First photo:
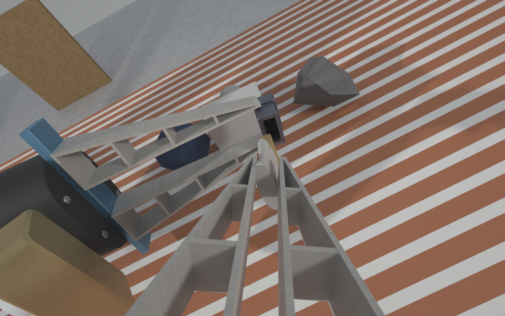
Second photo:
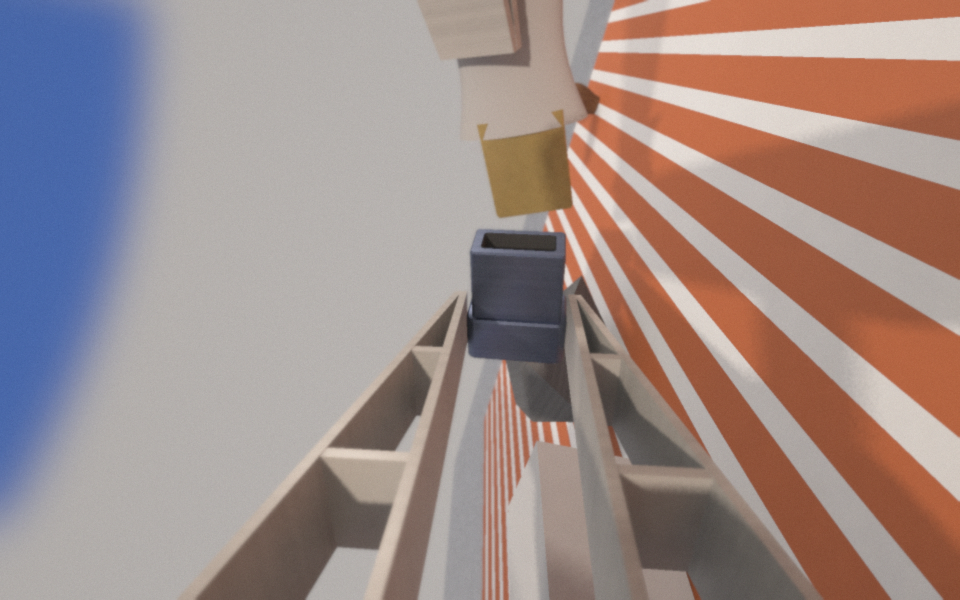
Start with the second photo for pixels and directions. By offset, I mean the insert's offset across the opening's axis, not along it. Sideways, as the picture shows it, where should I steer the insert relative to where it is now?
Further left
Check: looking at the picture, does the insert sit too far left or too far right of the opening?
Too far right
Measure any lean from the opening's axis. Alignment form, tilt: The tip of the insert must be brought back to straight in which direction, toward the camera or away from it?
The tip must be brought back 5° toward the camera.
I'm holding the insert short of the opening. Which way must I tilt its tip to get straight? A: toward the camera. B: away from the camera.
A
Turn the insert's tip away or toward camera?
toward
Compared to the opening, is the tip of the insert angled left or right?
Right.
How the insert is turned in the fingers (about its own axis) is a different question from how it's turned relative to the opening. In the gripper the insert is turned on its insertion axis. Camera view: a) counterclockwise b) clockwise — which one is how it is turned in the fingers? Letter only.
a
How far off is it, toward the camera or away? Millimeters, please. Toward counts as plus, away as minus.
+4.7 mm
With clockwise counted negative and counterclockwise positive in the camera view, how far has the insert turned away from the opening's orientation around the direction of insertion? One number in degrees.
+3°
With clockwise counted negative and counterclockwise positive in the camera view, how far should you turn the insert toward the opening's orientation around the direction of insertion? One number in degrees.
-3°
